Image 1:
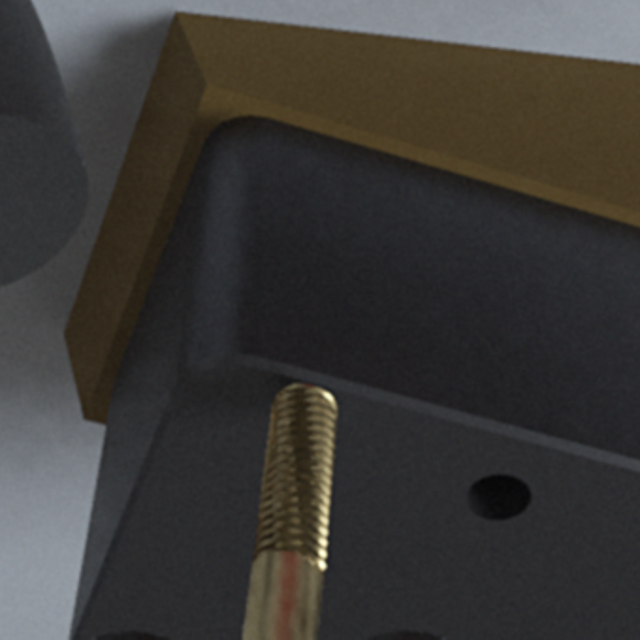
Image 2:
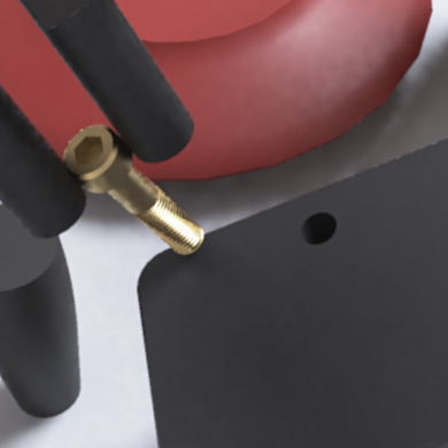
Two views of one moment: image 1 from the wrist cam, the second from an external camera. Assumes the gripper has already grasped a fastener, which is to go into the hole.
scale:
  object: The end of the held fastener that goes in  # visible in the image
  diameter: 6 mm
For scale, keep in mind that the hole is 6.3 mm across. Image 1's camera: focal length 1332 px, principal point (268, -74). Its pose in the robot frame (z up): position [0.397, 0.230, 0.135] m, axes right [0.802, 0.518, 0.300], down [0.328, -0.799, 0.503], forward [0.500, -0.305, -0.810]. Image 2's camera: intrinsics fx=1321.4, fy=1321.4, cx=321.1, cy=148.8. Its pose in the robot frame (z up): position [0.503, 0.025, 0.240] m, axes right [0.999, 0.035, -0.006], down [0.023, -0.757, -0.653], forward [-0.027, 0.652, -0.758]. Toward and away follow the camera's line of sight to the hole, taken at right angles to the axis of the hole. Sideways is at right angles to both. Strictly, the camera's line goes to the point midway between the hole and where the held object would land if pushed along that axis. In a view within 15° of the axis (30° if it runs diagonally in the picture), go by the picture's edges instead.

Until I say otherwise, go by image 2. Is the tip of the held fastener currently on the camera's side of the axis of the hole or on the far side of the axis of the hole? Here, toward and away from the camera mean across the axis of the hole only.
Far side

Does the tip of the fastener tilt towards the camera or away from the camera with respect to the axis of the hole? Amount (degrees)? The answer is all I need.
5° away

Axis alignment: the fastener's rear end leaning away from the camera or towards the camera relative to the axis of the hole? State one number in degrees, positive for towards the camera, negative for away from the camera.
5

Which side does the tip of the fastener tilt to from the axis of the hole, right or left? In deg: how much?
5° right

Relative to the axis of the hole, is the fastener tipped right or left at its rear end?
Left
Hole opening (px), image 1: (498, 497)
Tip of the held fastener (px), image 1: (305, 404)
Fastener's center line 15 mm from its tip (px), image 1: (289, 554)
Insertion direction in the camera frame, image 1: [0.02, -0.43, 0.90]
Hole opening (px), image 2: (318, 228)
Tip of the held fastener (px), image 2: (188, 239)
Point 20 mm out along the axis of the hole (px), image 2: (274, 161)
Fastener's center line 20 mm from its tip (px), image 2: (132, 188)
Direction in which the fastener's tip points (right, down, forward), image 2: [0.36, 0.45, 0.82]
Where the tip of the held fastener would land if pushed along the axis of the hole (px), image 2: (192, 244)
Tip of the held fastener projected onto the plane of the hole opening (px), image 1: (305, 390)

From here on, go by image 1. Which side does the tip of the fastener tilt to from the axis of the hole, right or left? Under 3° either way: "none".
Right

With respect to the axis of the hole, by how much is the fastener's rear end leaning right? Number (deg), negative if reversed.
-5
